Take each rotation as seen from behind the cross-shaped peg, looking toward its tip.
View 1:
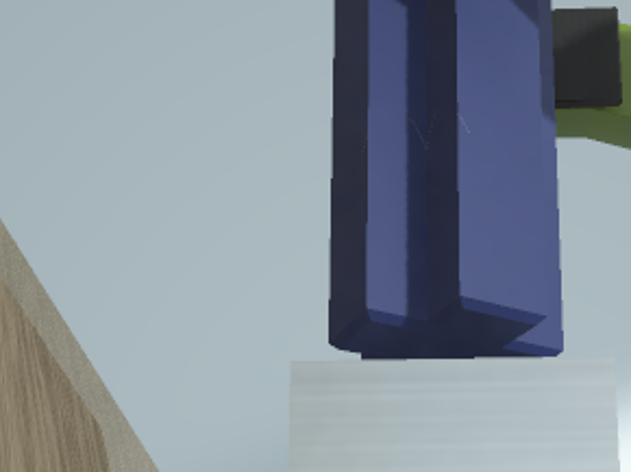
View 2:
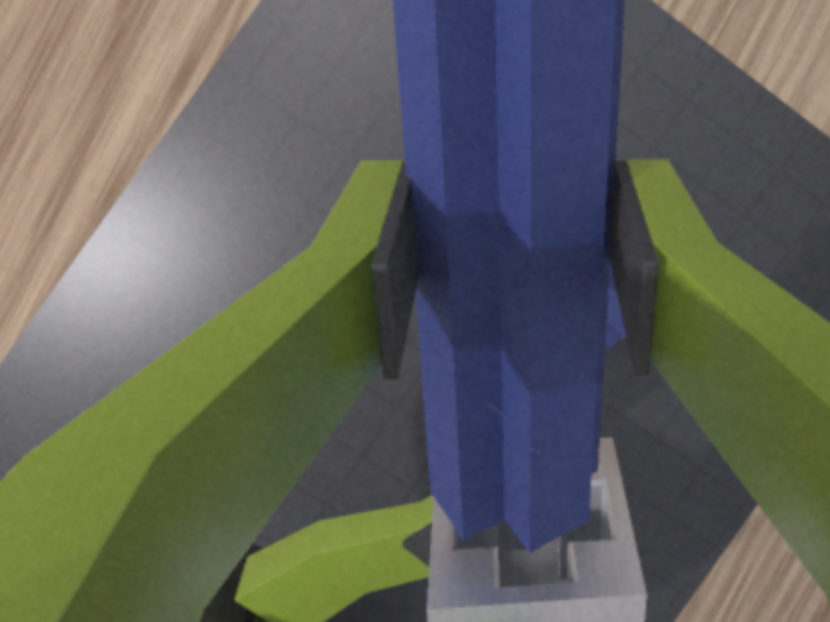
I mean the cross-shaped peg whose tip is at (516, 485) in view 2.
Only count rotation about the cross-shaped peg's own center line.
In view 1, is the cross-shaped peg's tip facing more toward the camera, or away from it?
Toward
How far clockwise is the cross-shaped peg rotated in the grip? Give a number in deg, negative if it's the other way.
-32
